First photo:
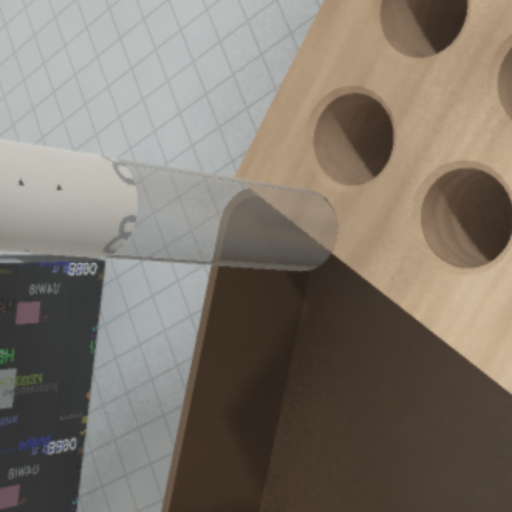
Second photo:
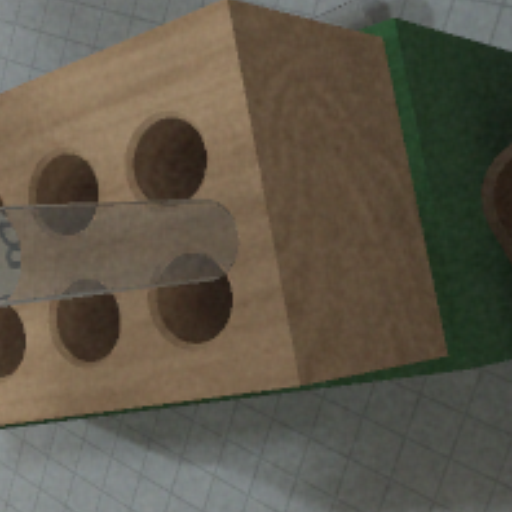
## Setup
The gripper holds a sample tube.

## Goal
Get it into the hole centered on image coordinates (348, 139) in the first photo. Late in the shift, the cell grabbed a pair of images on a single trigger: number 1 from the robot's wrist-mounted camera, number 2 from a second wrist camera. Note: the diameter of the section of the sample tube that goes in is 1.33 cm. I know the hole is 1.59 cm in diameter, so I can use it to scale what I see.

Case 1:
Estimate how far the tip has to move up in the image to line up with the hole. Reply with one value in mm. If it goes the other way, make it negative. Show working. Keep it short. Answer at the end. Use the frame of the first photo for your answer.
Tip at (306, 230), hole at (348, 139)
Gap along the axis ≈ 11.8 mm
Pushed straight in, it lands at (345, 230)
Its miss has a component of 91.6 px down in the image
Scale that way ≈ 5.9 px/mm
Offset = 91.6 / 5.9 = 15.5 mm
Final answer: 15.5
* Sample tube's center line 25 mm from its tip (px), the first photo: (209, 219)
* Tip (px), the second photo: (207, 239)
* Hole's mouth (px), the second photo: (189, 298)
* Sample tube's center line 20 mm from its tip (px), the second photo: (125, 246)
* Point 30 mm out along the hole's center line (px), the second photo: (78, 307)
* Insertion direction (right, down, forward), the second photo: [0.70, -0.02, 0.71]
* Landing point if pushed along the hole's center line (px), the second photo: (247, 239)
